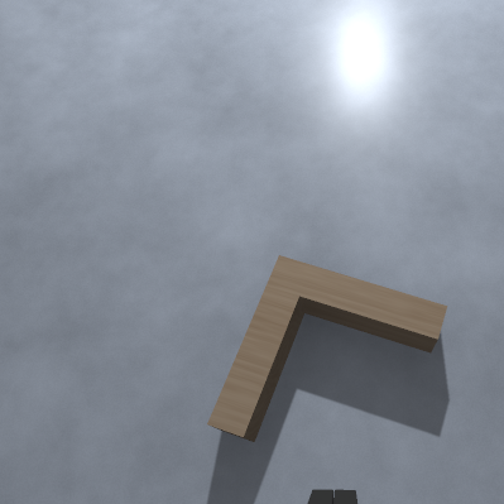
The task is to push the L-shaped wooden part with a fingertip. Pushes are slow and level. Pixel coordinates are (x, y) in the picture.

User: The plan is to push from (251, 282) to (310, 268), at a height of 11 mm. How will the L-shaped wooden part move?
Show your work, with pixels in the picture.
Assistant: In the picture, it goes mostly right.
The center of mass is at (314, 330).
The push's line passes above the center of mass.
Pushing right, above the center of mass, turns it clockwise.
Answer: It slides, and turns clockwise by about 15° (seen from above).
